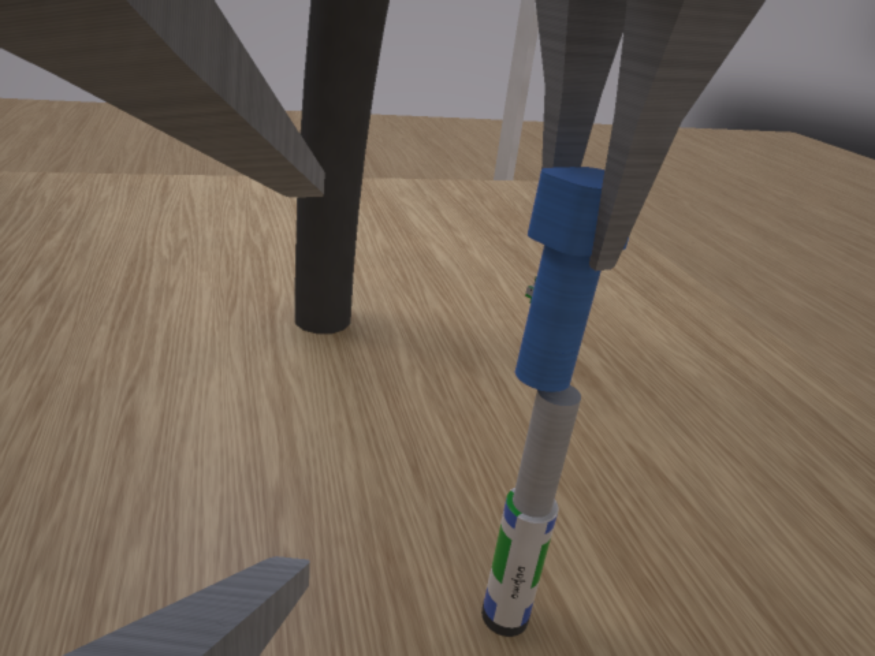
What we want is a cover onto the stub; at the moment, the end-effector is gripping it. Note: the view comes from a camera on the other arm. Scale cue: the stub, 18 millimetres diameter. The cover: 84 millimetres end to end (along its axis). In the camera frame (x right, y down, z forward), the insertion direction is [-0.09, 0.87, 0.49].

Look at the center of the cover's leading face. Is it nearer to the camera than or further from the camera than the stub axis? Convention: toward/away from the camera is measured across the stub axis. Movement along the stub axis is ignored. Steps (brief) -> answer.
Lower end at [542, 377], stub at [559, 393]
Gap along the axis ≈ 3.2 mm
Pushed straight on, it lands at [540, 383]
Its miss has a component of 4.5 px further from the camera
Scale that way ≈ 1.3 px/mm
Offset = 4.5 / 1.3 = 3.5 mm
Answer: further
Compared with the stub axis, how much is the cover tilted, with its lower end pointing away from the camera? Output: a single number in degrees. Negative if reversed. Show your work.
If it were straight, the cover would be seen about 58° from end-on
It's seen about 62° from end-on
Its top leans 62 - 58 = 4° further from the camera, so its lower end points nearer to the camera
Answer: -4
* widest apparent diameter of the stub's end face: 45 px
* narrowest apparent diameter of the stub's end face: 24 px
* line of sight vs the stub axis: 57°
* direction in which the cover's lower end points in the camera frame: [-0.13, 0.89, 0.44]
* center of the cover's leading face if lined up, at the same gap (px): [560, 386]
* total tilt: 4°
